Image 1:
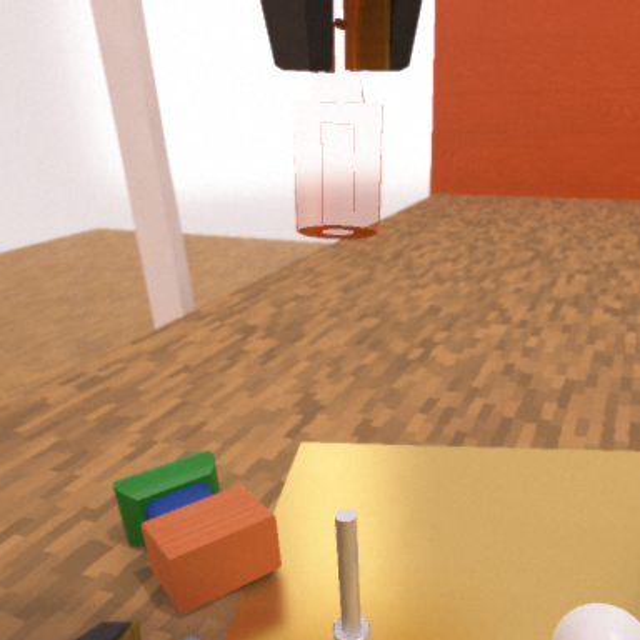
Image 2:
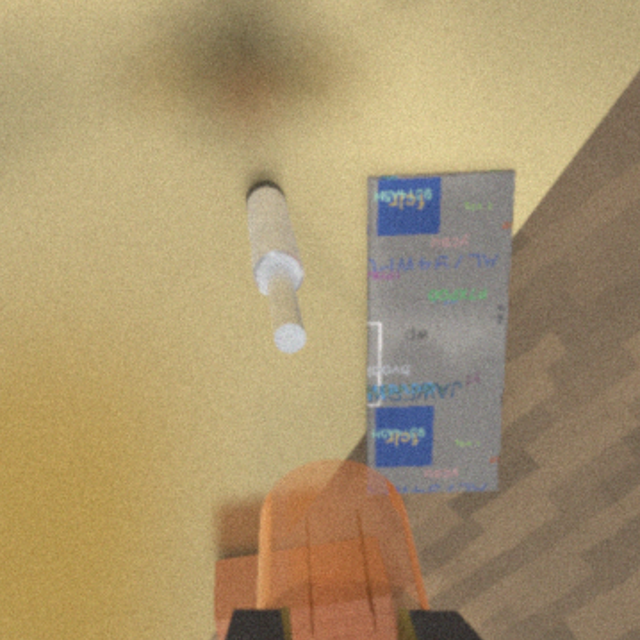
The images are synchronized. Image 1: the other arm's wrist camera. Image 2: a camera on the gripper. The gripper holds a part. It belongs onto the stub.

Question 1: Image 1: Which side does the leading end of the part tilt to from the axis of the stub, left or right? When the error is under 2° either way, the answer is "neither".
Left

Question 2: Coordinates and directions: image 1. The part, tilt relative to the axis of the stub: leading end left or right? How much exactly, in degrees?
3° left

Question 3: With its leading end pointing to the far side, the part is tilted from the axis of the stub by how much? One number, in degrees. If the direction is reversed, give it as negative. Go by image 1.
-1

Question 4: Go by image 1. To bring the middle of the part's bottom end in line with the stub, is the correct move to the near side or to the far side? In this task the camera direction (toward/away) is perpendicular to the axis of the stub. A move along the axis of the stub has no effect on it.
Far side
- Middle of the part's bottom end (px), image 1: [337, 231]
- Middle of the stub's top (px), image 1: [345, 515]
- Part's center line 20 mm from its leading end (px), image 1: [338, 108]
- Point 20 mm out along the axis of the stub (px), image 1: [342, 443]
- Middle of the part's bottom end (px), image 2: [333, 523]
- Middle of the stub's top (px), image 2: [290, 338]
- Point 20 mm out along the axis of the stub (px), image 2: [298, 383]
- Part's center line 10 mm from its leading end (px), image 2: [338, 576]
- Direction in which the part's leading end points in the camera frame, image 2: [0.09, -0.33, 0.94]
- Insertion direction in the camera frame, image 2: [0.04, -0.34, 0.94]
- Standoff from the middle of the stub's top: 0.067 m
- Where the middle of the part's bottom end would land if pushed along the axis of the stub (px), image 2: [292, 317]
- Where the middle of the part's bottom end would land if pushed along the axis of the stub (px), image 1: [351, 523]

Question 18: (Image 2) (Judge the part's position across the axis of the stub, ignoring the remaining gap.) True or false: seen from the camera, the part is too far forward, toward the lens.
True

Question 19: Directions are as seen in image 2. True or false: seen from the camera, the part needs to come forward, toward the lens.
False
